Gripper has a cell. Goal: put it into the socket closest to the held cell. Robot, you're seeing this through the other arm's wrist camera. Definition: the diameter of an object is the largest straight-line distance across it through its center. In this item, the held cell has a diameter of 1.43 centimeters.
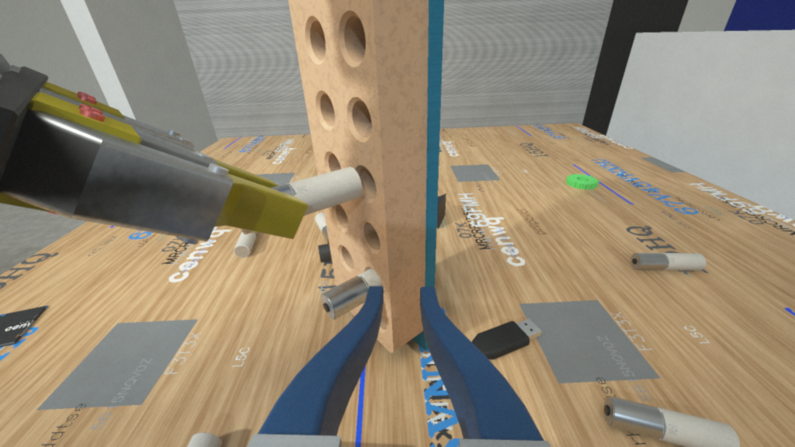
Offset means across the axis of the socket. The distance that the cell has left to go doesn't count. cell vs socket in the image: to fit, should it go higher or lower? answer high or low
low

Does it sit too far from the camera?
Yes.

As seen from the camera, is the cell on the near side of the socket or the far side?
far
